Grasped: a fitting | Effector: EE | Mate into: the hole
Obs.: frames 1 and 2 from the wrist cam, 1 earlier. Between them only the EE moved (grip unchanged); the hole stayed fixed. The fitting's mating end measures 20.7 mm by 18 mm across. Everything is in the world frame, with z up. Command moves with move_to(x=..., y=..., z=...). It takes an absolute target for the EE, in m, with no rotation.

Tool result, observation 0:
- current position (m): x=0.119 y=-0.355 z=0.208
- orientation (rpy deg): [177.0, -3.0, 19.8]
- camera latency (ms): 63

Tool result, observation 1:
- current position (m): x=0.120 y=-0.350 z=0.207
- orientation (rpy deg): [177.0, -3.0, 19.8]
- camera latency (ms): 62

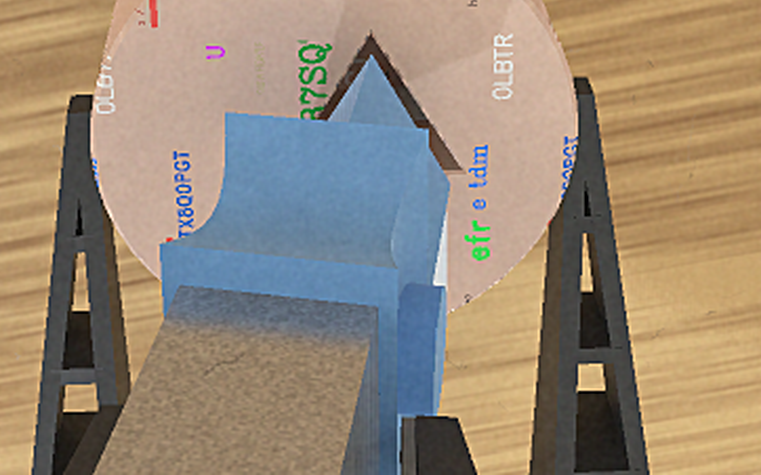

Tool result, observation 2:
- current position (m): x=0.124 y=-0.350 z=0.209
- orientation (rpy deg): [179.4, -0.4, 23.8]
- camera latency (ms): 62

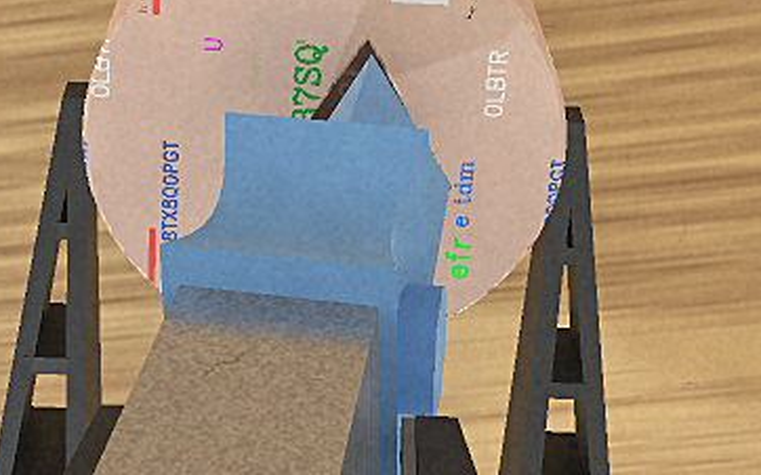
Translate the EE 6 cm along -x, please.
move_to(x=0.064, y=-0.350, z=0.209)
